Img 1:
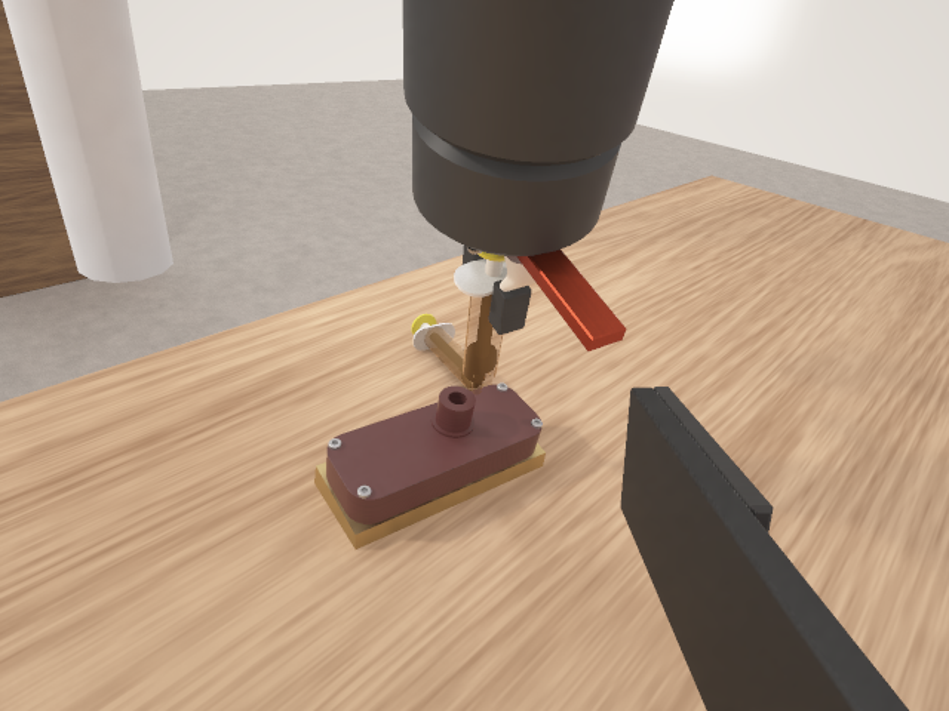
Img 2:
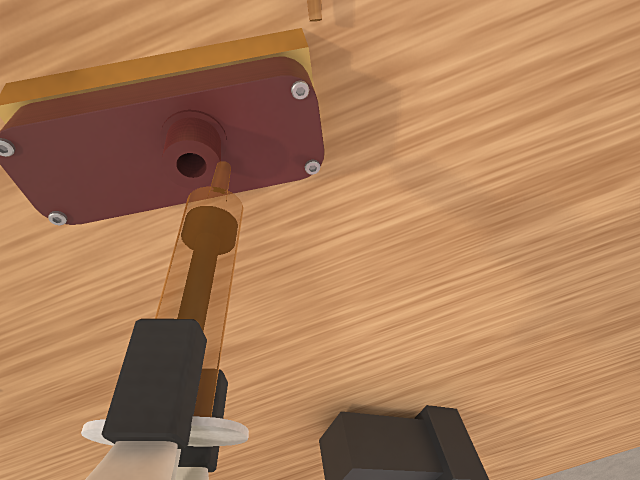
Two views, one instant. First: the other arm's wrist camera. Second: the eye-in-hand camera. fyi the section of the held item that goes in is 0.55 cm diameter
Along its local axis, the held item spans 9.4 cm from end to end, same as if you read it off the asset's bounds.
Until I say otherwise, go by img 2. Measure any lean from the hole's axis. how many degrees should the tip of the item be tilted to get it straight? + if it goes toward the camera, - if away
-11°
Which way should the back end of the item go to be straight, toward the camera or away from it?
Toward the camera, by 11°.
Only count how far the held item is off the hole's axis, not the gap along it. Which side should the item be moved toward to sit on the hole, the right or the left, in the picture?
left
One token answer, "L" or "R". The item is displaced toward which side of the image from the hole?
R
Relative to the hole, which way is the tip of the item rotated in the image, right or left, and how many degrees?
Right, 7 degrees
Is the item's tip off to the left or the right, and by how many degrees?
The right, 7°
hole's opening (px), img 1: (457, 398)
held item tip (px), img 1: (476, 391)
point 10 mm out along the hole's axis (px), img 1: (460, 382)
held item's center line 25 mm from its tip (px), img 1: (481, 359)
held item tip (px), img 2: (224, 166)
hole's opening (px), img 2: (191, 165)
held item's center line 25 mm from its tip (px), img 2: (211, 227)
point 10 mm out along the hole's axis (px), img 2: (189, 183)
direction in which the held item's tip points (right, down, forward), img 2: [0.00, -0.79, 0.61]
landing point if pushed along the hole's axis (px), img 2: (224, 163)
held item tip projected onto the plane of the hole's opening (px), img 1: (475, 394)
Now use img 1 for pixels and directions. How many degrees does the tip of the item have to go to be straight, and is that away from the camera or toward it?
13°, toward the camera
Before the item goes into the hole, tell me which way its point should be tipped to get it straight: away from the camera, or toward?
Toward
